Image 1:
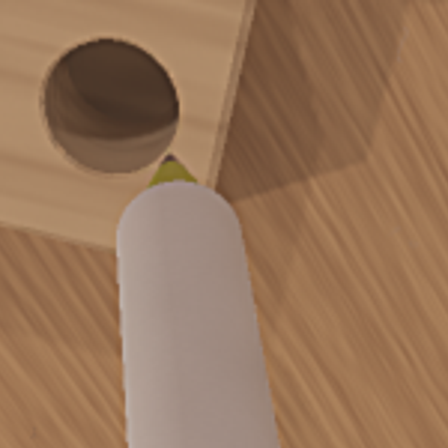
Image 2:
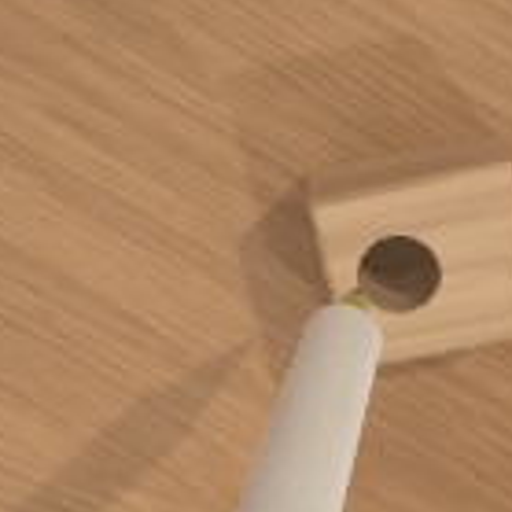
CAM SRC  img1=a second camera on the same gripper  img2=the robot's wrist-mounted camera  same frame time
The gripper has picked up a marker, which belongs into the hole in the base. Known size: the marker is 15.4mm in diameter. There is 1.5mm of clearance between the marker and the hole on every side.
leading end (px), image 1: (169, 159)
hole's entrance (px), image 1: (111, 109)
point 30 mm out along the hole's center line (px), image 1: (84, 187)
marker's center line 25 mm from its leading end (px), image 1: (179, 237)
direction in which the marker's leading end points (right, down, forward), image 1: [-0.13, -0.61, 0.78]
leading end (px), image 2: (357, 290)
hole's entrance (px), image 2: (398, 275)
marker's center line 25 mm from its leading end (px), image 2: (342, 337)
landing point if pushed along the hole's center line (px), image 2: (356, 277)
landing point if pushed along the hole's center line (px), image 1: (175, 138)
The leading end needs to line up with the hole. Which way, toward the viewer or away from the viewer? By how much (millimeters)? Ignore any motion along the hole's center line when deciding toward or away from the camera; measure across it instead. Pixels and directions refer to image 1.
0.9 mm toward
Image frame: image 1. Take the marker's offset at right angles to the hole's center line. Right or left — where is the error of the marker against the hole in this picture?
Right
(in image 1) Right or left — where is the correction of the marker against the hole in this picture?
Left
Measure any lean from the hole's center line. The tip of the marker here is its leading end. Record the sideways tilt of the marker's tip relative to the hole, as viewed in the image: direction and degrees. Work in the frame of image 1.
Left, 8°
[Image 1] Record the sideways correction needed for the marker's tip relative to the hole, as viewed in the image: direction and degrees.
Right, 8°
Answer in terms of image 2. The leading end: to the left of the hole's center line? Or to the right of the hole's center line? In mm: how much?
9.3 mm left
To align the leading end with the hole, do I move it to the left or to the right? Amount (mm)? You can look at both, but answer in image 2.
9.3 mm right
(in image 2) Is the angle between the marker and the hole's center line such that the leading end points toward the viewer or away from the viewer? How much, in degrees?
0 deg
